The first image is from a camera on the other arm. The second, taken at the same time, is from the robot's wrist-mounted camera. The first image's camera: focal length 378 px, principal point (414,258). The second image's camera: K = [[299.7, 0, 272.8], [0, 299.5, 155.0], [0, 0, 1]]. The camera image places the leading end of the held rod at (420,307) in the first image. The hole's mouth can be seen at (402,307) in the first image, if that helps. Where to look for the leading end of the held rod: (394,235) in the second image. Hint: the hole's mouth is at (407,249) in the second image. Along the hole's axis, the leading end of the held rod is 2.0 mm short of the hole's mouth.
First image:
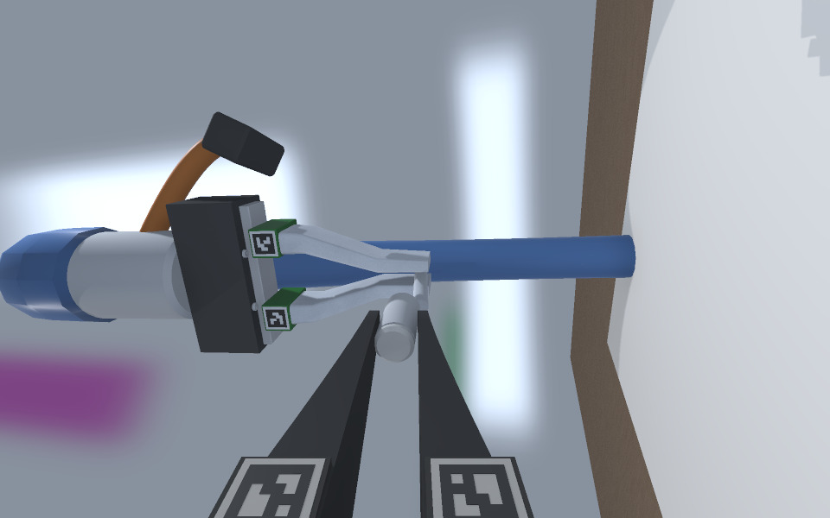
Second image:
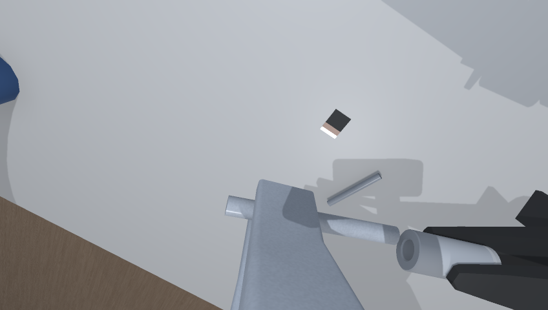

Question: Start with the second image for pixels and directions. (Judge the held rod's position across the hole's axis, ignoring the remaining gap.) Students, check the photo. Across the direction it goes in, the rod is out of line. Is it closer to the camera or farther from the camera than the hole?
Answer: Farther
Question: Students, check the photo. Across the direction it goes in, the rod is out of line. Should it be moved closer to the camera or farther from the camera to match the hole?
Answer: Closer
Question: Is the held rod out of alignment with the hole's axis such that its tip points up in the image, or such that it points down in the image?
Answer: Up
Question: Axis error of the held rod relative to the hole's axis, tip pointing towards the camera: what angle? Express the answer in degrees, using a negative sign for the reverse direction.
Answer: -2.3
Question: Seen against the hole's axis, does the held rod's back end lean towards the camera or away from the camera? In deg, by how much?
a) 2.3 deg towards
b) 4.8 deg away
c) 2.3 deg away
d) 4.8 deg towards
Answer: a
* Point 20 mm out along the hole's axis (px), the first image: (406,291)
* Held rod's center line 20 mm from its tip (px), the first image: (420,291)
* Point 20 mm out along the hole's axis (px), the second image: (359,239)
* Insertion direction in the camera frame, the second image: [0.97, 0.23, 0.11]
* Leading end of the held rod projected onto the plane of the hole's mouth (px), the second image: (398,236)
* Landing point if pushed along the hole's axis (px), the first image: (420,308)
